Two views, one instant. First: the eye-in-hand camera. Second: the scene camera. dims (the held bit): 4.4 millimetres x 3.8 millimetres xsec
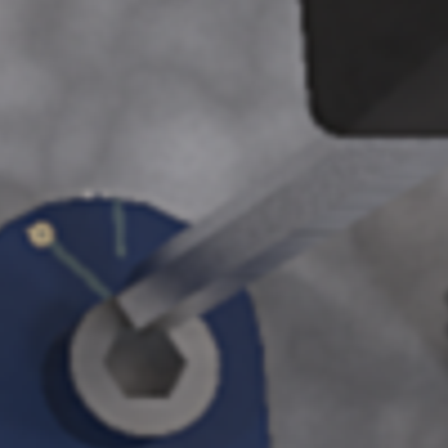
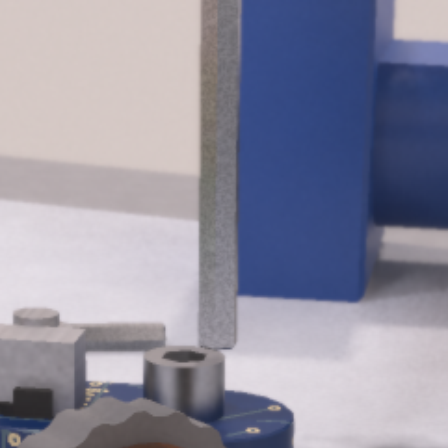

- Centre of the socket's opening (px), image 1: (144, 362)
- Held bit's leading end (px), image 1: (152, 298)
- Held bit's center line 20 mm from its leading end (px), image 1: (275, 219)
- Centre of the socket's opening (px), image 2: (184, 356)
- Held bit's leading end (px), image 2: (217, 345)
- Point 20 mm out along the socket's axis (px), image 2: (186, 167)
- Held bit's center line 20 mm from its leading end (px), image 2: (219, 155)
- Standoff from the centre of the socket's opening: 1.4 mm
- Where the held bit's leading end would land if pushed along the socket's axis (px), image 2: (217, 359)
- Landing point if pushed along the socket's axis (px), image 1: (144, 304)

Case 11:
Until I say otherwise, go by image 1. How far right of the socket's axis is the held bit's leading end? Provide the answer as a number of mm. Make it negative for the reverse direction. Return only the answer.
0.2

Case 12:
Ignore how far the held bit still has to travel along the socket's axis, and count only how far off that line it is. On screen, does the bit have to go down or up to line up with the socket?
Down

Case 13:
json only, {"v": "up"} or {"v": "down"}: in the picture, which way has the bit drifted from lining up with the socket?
{"v": "up"}
